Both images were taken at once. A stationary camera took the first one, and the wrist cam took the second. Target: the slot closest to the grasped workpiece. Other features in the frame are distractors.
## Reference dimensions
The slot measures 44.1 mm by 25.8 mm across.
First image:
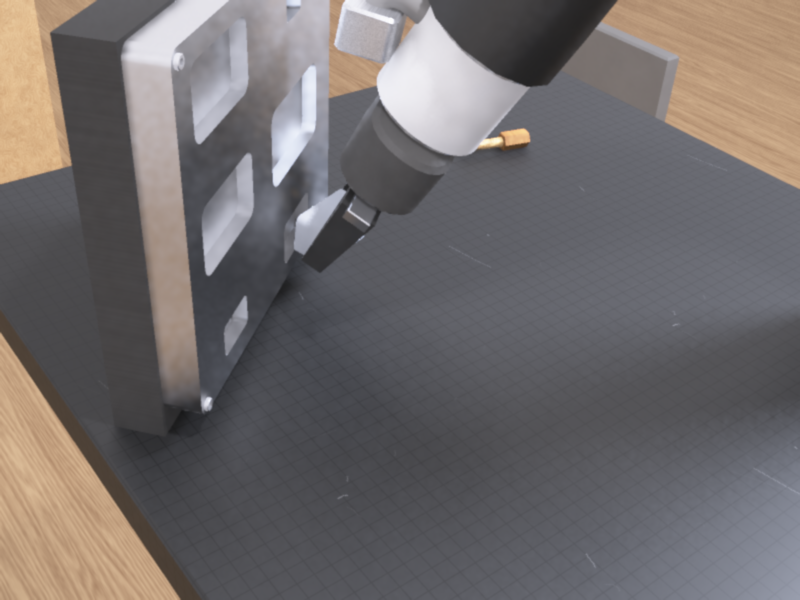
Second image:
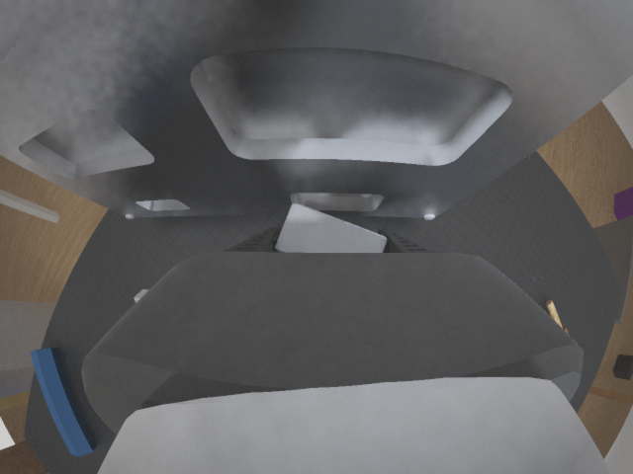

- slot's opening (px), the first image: (296, 227)
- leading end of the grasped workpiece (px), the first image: (317, 218)
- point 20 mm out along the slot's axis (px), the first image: (329, 232)
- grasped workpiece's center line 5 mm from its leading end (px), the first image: (324, 222)
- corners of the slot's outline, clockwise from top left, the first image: (308, 189), (308, 226), (284, 266), (283, 227)
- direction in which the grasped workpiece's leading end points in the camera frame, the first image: [-0.82, -0.46, 0.35]
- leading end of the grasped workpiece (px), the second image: (339, 223)
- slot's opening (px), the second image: (336, 202)
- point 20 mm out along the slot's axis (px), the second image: (336, 242)
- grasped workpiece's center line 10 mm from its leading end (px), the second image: (331, 244)
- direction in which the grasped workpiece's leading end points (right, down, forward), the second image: [0.36, -0.93, 0.06]
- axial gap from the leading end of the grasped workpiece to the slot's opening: 12.6 mm
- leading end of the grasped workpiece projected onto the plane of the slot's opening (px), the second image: (338, 197)
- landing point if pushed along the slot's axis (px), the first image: (296, 215)

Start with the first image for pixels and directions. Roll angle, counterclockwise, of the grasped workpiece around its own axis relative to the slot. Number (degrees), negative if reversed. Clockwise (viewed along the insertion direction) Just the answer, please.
1

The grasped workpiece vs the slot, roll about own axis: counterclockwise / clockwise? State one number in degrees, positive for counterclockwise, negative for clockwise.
1

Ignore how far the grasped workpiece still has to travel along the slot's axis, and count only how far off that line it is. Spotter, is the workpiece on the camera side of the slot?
Yes

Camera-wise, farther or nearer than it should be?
Nearer

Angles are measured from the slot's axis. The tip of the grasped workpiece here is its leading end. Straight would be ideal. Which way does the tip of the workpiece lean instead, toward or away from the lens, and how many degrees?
Away from the lens, 14°

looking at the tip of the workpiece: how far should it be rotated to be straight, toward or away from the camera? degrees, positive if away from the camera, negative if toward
-14°

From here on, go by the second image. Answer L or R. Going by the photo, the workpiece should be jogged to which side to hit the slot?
L

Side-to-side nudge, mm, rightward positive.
-1.1 mm

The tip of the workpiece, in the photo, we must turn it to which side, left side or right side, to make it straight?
left

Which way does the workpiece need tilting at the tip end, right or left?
Left
